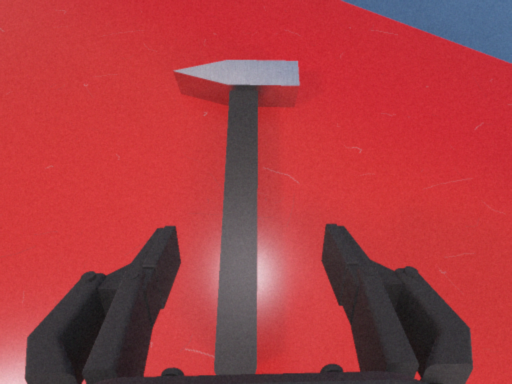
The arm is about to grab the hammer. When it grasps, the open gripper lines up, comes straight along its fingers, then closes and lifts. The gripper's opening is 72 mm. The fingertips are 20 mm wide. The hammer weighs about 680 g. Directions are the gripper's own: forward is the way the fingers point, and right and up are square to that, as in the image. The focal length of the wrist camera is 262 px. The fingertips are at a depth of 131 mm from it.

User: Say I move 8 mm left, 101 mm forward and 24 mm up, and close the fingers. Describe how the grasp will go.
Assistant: It swings in the fingers, since they grip too far from its center of mass.

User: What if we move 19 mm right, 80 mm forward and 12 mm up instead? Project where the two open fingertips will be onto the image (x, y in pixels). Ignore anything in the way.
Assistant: [228, 169] and [322, 168]

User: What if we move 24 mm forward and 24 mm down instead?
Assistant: [193, 254] and [309, 252]
